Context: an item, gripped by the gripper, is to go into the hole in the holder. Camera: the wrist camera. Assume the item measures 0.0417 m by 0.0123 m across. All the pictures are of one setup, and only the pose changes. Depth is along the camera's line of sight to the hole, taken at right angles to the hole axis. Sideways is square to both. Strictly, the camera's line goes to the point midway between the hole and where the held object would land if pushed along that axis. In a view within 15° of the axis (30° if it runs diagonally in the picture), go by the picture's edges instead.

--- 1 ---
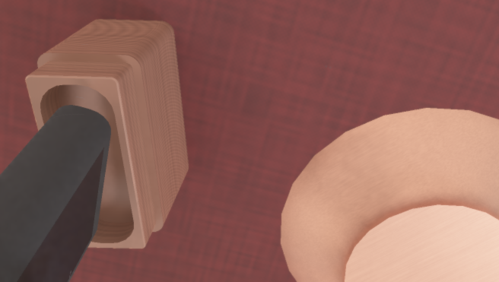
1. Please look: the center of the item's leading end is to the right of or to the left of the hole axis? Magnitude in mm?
left, 1 mm
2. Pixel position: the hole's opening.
(90, 170)

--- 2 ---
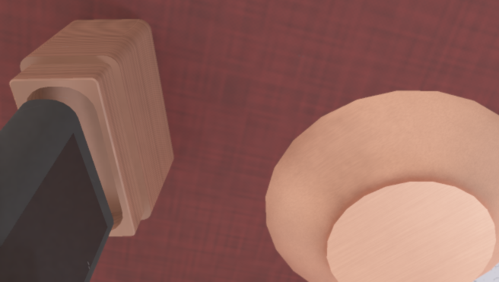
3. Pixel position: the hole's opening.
(77, 165)

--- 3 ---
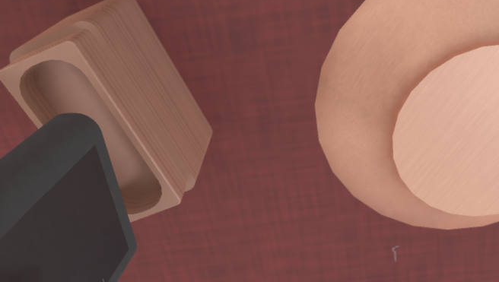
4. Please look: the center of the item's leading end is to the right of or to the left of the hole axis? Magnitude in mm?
right, 7 mm
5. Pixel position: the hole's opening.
(95, 143)

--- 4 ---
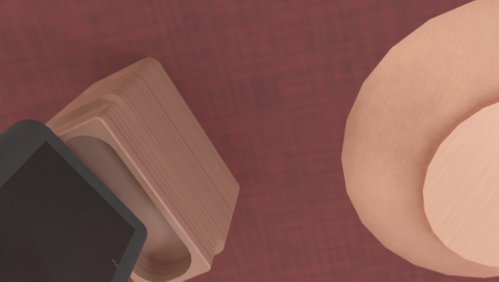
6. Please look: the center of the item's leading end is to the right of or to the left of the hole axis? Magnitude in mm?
left, 12 mm
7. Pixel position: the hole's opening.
(124, 214)

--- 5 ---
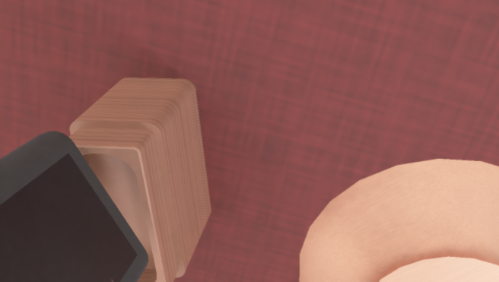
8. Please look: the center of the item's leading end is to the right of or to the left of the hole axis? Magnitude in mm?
left, 8 mm
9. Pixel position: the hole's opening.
(116, 227)

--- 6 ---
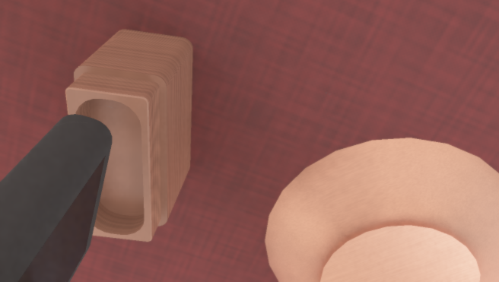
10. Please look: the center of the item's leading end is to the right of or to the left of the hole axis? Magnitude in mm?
left, 5 mm
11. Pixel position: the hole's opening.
(111, 172)

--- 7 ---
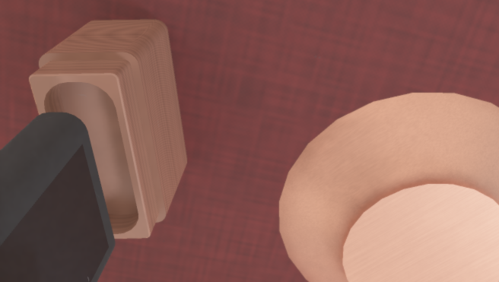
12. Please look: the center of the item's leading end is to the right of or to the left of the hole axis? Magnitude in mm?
0 mm
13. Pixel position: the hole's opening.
(94, 164)

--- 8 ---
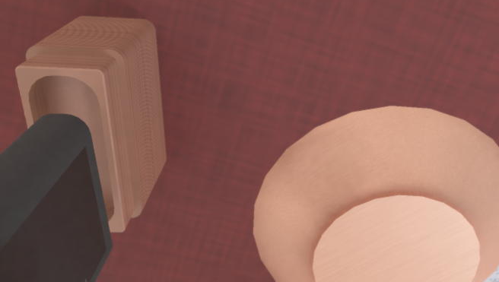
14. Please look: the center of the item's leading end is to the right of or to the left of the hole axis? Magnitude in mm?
right, 5 mm
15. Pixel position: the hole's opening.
(74, 157)
